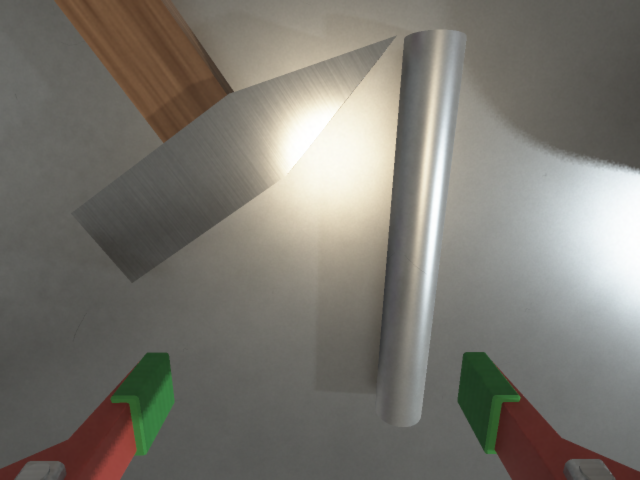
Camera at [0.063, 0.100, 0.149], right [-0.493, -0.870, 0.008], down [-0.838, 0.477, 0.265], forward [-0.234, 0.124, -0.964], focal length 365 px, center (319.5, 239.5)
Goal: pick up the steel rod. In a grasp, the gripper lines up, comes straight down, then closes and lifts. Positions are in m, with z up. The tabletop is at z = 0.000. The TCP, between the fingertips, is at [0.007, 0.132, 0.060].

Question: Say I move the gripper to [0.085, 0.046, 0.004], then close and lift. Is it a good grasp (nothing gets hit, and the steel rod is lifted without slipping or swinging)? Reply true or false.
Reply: false

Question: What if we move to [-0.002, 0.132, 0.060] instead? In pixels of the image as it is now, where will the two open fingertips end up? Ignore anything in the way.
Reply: [190, 400] and [471, 400]

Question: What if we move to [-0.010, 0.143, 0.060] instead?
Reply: [177, 436] and [450, 435]
